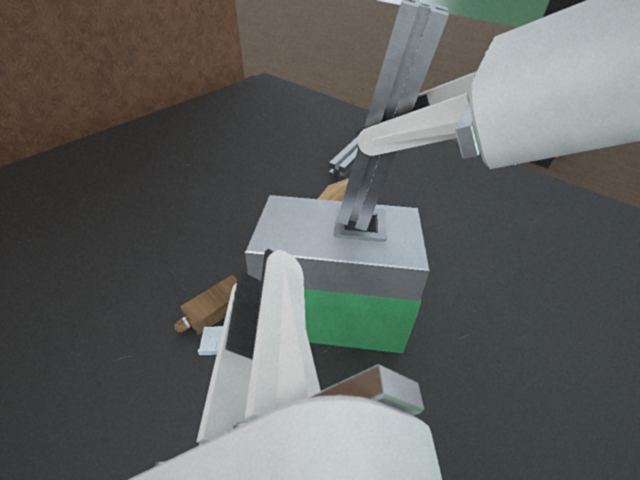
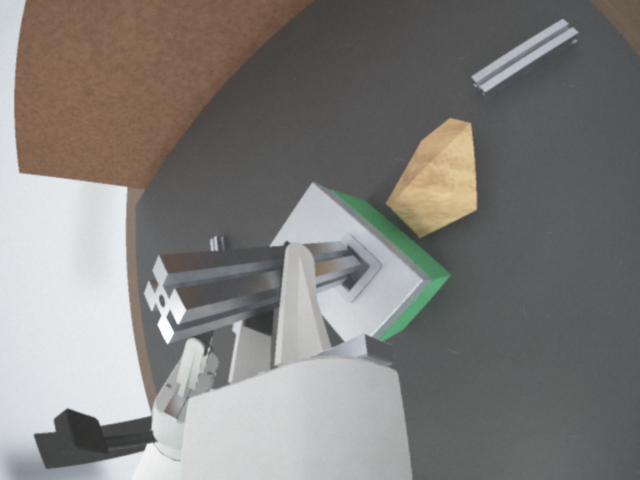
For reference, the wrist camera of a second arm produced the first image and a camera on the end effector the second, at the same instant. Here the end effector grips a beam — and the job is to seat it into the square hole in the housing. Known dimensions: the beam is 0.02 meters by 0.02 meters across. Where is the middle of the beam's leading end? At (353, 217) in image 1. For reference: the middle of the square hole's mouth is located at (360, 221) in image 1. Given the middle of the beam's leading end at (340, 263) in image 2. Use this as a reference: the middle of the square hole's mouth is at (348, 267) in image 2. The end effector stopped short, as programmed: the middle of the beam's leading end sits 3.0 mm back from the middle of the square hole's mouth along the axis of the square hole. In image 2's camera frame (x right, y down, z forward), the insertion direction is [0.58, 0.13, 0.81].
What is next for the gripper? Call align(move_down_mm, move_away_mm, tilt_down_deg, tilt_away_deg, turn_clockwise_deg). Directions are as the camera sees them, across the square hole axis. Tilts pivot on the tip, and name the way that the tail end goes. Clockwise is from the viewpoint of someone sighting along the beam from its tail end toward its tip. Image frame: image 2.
align(2.6, -4.1, -9, 5, -7)

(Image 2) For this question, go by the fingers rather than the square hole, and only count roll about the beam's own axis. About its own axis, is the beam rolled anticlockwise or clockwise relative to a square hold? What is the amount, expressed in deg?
anticlockwise, 12 deg
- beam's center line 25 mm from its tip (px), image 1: (364, 186)
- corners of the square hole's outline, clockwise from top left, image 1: (346, 211), (376, 213), (376, 231), (344, 228)
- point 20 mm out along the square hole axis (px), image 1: (363, 195)
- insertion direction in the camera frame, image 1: [-0.03, 0.78, 0.63]
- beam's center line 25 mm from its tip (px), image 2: (320, 267)
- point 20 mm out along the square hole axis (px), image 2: (331, 266)
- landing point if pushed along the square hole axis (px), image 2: (343, 263)
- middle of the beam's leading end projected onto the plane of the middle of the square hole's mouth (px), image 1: (353, 220)
